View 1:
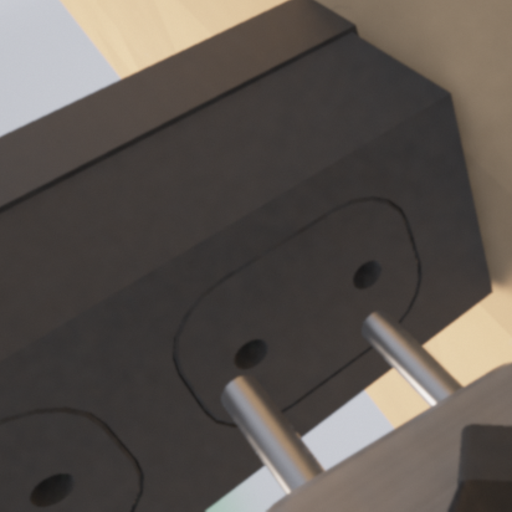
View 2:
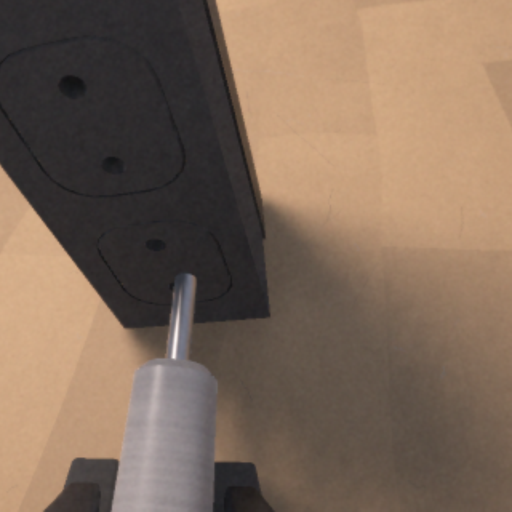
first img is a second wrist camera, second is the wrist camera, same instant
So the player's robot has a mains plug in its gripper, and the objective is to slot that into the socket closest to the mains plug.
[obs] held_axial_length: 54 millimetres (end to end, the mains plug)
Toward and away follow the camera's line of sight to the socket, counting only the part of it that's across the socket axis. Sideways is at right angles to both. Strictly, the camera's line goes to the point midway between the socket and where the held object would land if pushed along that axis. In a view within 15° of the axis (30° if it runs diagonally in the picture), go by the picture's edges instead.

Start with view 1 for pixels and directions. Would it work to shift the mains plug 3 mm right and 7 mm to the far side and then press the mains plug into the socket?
No. Tilt the mains plug's tail end 3 deg to the near side, pivoting on its tip. Roll it 17 deg counterclockwise, as seen from its tail end. Then make that move, and push it straight in.
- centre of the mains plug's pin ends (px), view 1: (309, 352)
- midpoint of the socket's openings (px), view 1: (311, 313)
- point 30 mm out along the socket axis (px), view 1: (438, 461)
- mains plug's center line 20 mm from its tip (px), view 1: (407, 466)
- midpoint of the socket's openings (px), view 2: (167, 267)
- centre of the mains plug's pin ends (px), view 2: (184, 298)
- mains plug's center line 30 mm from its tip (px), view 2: (167, 470)
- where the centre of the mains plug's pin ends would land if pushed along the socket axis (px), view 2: (186, 254)
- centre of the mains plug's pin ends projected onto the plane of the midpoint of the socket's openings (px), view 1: (269, 303)
